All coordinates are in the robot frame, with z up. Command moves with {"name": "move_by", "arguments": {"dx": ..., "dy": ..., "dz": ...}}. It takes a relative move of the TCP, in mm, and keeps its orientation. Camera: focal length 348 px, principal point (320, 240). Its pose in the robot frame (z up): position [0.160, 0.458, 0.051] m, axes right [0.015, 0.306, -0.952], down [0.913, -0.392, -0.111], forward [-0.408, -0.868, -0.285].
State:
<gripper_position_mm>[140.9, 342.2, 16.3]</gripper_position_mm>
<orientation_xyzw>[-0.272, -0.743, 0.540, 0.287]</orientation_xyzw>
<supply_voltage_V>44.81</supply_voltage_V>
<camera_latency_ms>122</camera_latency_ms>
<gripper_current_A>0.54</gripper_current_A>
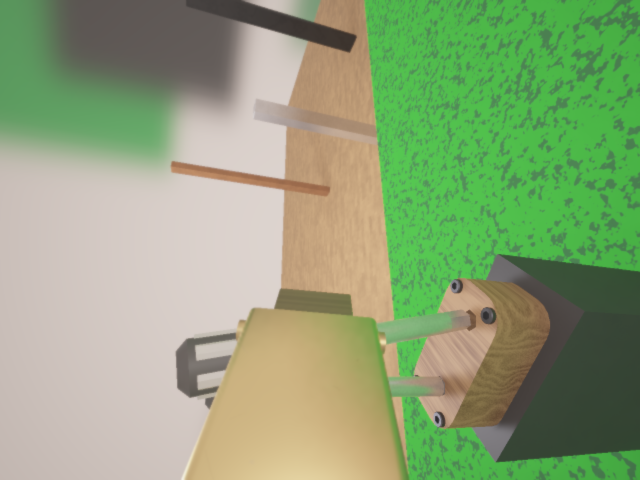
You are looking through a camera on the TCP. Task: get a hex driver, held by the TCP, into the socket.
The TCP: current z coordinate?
16.3
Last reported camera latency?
122 ms
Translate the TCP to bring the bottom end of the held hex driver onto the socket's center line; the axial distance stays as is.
{"name": "move_by", "arguments": {"dx": 0.5, "dy": 0.7, "dz": 0.0}}
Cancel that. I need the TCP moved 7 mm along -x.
{"name": "move_by", "arguments": {"dx": -7.0, "dy": 0.0, "dz": 0.0}}
